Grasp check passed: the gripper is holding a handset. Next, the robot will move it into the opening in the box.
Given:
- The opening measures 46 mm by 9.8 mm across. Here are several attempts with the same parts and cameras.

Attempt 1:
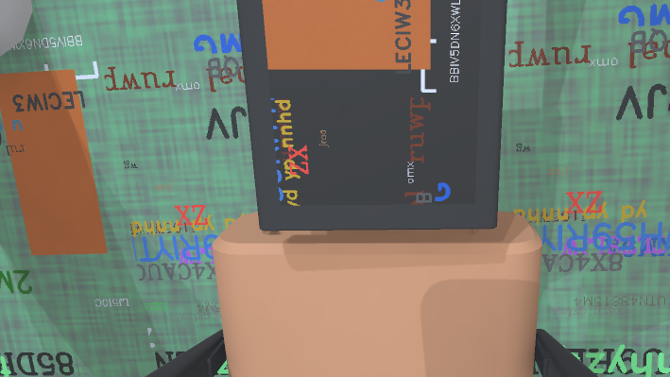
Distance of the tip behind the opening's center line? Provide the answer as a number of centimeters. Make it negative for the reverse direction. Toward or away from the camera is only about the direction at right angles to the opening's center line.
-1.63
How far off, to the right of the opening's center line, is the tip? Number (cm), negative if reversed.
0.16
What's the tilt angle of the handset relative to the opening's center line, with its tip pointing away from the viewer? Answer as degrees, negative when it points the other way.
0.0
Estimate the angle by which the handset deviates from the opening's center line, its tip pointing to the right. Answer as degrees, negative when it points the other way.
0.0
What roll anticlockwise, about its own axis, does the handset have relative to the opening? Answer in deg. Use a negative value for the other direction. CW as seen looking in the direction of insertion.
1.6
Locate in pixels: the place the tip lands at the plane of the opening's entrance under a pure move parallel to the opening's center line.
(380, 251)
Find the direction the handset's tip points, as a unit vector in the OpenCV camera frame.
[0.00, 0.94, 0.33]

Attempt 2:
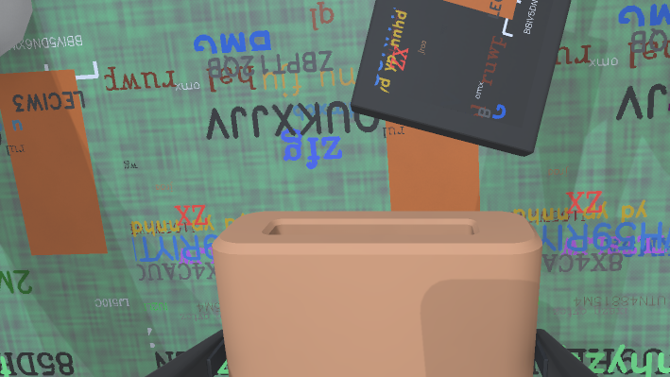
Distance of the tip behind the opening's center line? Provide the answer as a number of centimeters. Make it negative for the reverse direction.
1.62
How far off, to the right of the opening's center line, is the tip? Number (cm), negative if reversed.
1.65
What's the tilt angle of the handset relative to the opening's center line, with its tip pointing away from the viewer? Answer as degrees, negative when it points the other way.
-17.9
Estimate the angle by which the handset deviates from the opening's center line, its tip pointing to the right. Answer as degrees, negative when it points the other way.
-14.3
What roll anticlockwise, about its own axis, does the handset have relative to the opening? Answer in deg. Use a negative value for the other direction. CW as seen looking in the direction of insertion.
2.6
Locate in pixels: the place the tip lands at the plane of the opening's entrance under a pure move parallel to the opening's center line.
(440, 206)
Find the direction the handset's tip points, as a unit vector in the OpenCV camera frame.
[-0.24, 0.97, 0.01]

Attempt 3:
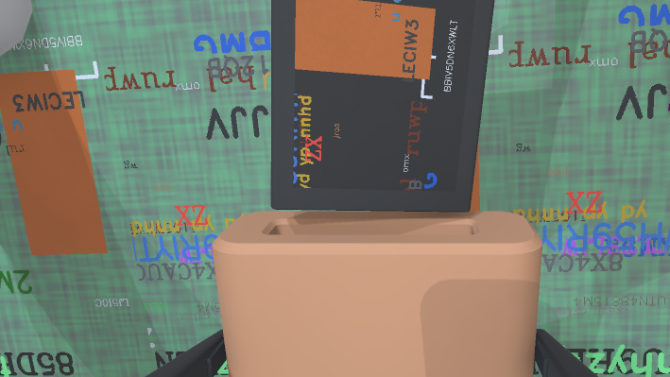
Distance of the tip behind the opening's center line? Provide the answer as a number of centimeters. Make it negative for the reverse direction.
0.34
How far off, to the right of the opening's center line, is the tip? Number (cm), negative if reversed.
0.03
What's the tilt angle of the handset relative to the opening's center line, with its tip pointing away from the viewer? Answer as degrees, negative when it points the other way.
-0.3
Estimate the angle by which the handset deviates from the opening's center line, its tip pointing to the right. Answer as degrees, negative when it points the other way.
-5.0
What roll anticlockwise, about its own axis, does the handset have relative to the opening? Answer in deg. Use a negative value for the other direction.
14.5
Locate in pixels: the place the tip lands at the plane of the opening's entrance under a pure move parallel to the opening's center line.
(373, 221)
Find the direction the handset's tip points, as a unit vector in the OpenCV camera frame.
[-0.09, 0.95, 0.31]

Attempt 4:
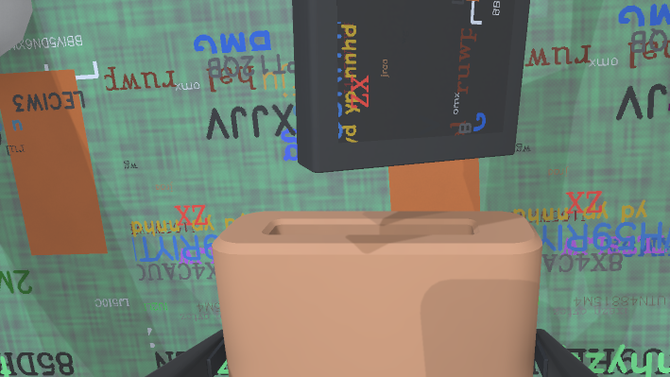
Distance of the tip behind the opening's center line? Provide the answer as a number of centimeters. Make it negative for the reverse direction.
-1.21
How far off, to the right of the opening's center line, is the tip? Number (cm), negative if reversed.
0.91
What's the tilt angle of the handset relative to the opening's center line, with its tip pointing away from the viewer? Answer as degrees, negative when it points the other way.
1.3
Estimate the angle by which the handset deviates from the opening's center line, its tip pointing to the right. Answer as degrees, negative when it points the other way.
-2.5
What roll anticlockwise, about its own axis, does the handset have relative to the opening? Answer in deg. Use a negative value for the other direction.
31.7
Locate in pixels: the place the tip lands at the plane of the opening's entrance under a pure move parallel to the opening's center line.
(414, 243)
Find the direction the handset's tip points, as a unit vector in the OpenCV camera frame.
[-0.04, 0.94, 0.35]
